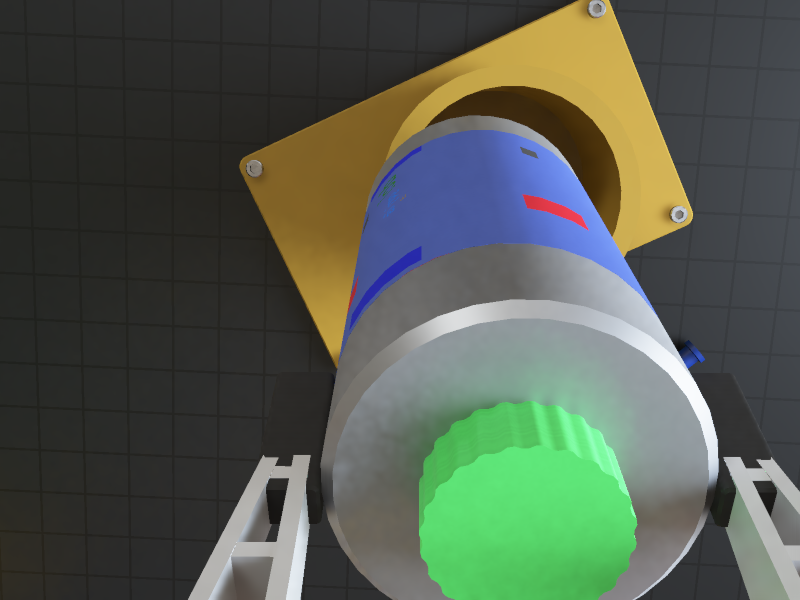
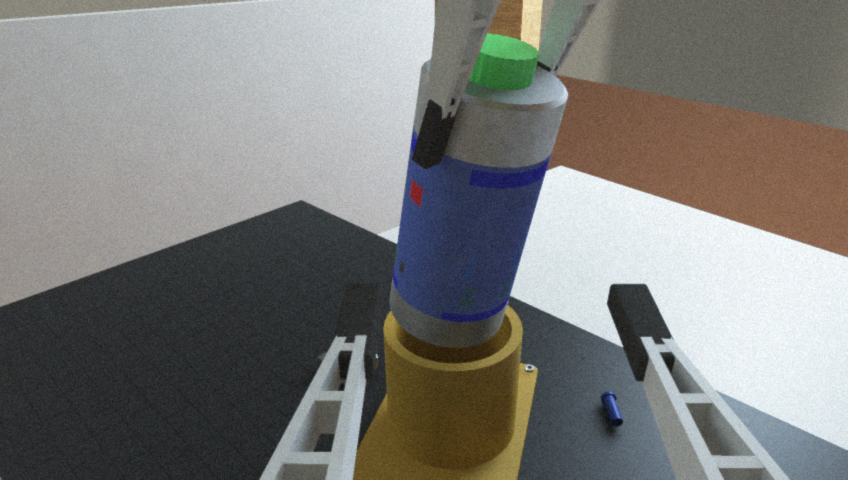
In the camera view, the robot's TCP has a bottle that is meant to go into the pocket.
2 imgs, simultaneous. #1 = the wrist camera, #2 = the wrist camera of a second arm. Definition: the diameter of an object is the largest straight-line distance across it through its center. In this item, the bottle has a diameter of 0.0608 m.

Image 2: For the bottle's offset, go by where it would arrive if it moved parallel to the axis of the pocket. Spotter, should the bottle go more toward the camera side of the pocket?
No
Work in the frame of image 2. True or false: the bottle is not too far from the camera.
True
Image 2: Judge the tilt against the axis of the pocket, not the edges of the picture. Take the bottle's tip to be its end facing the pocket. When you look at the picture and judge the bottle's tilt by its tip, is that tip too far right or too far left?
The tip is too far left.
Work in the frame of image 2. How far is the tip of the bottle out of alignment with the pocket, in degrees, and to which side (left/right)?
9 degrees, left
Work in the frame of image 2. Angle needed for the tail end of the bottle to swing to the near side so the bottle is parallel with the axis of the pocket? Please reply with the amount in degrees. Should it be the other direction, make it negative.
-8
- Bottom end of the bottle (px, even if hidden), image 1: [474, 222]
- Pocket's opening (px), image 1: [510, 199]
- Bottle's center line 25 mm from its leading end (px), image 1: [479, 253]
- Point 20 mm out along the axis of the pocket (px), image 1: [517, 205]
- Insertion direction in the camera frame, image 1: [0.01, -0.20, 0.98]
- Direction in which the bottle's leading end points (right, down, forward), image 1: [0.02, -0.39, 0.92]
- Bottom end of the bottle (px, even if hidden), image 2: [446, 308]
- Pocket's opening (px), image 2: [452, 325]
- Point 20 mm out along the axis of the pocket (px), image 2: [453, 295]
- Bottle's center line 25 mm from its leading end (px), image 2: [453, 271]
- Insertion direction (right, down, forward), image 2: [0.01, 0.89, 0.46]
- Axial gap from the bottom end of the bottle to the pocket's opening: 20.0 mm
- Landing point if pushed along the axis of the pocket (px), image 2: [445, 338]
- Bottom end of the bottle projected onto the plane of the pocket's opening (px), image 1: [469, 214]
